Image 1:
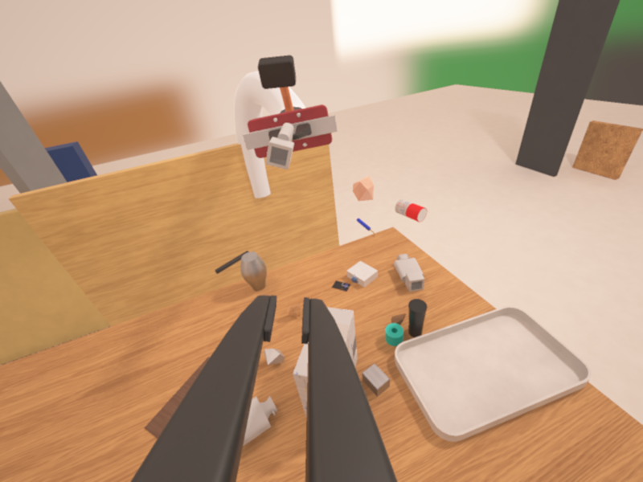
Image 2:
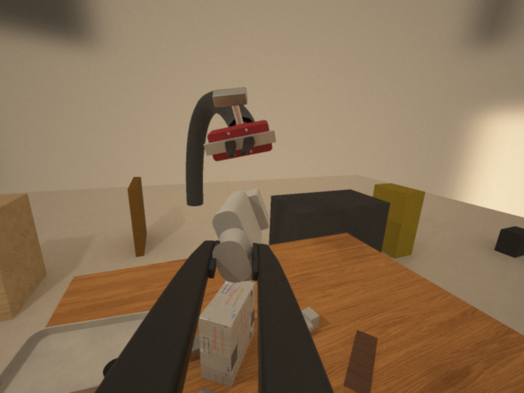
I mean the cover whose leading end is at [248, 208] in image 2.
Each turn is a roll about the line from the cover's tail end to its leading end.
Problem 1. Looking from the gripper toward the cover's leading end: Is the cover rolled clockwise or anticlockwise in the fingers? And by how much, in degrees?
Anticlockwise, 25°

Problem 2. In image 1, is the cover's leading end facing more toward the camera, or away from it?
Toward

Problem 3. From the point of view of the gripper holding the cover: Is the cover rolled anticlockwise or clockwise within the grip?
Anticlockwise

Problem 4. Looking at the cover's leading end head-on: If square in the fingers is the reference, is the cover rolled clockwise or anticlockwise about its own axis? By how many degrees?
Clockwise, 25°

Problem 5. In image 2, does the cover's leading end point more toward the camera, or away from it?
Away

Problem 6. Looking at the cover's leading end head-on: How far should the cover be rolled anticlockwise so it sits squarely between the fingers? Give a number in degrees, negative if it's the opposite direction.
25
